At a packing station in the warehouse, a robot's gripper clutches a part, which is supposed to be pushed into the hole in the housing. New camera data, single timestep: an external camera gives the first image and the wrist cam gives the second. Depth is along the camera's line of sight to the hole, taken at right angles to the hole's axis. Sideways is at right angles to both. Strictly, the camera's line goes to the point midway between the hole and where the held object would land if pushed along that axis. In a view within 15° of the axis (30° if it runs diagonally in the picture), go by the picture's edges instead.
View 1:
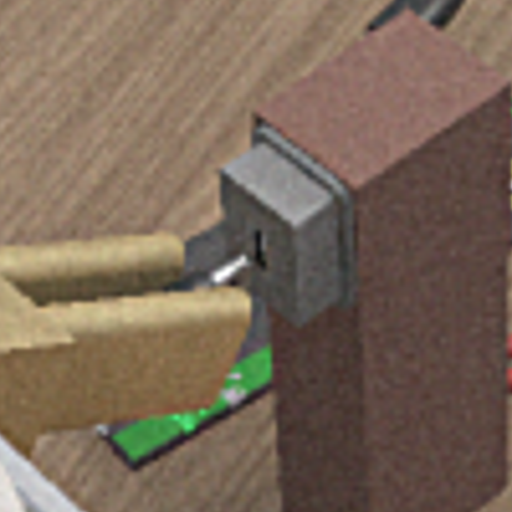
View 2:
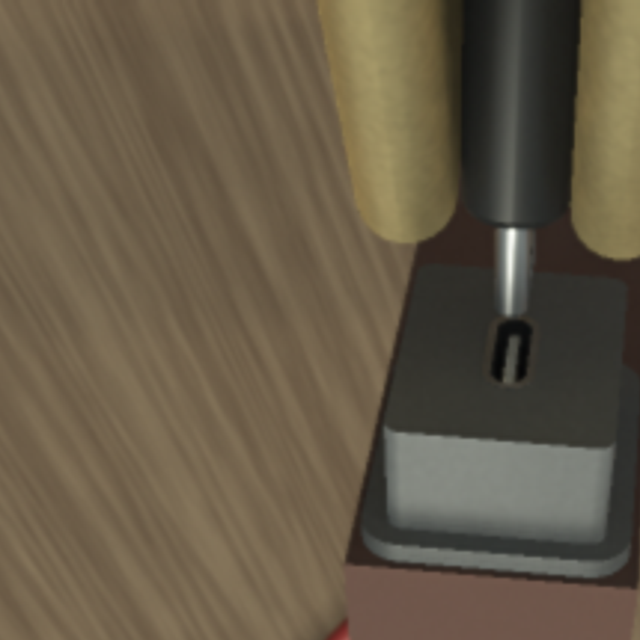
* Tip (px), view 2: (513, 287)
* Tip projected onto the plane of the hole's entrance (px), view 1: (261, 264)
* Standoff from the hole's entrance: 0.003 m
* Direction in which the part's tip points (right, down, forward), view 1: [0.74, -0.48, 0.46]
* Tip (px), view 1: (246, 274)
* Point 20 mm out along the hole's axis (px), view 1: (155, 320)
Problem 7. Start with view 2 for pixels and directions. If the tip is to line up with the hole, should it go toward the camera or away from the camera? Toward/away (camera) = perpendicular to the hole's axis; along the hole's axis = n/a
Toward
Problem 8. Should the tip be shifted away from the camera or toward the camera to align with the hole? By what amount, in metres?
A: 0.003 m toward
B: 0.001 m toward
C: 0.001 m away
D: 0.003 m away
A
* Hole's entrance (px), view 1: (259, 248)
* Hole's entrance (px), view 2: (511, 351)
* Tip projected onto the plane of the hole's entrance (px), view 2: (512, 327)
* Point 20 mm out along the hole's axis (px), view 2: (524, 48)
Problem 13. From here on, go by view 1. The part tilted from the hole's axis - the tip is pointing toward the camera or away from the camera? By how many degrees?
0.0°
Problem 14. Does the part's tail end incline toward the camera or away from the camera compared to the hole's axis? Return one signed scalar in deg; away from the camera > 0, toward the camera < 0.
0.0
